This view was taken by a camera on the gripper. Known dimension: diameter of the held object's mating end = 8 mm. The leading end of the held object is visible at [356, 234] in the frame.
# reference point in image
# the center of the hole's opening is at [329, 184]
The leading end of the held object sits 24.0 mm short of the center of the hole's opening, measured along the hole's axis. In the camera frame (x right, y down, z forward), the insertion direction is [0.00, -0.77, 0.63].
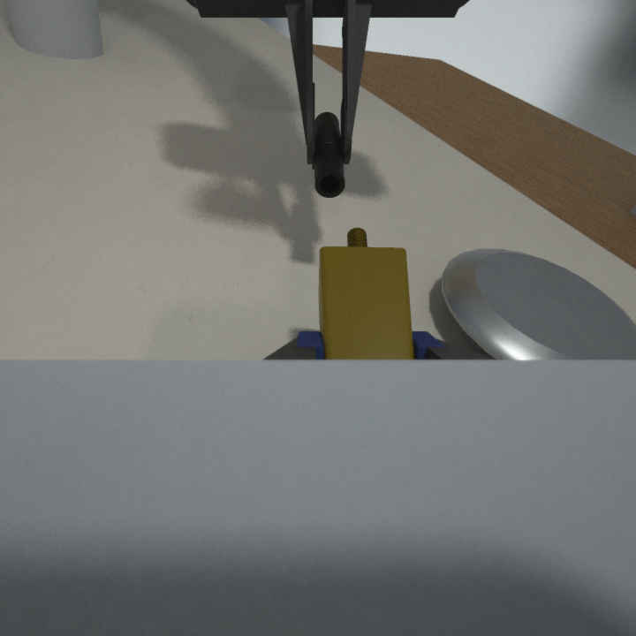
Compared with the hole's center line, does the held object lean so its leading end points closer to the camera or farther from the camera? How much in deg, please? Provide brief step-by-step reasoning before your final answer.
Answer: If it were straight, the held object would be seen about 39° from end-on
It's seen about 43° from end-on
Its tail end leans 43 - 39 = 4° farther from the camera, so its leading end points closer to the camera
So: closer, 4°
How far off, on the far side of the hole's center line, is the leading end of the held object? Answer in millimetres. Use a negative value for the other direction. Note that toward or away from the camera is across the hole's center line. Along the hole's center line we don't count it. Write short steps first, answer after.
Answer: Leading end at [356, 234], hole at [329, 184]
Gap along the axis ≈ 24.0 mm
Pushed straight in, it lands at [352, 199]
Its miss has a component of 17.7 px farther from the camera
Scale that way ≈ 2.0 px/mm
Offset = 17.7 / 2.0 = 8.8 mm
So: 8.8
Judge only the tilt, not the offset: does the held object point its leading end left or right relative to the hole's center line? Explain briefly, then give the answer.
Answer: Leading end at [356, 234]
50 mm back along its center line: [362, 337]
If it were straight, that would be at [367, 331]
The difference has a component of 5.6 px left
At about 3.04 px/mm, that's 5.6 / 3.04 = 1.8 mm
Its tail end leans asin(1.8 / 50) = 2° that way, so its leading end points right
So: right
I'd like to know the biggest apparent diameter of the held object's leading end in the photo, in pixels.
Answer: 19 px
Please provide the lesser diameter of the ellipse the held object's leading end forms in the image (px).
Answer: 14 px
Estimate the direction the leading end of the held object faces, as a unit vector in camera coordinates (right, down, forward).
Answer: [0.03, -0.82, 0.58]
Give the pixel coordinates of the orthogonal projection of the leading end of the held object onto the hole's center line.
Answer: [331, 219]
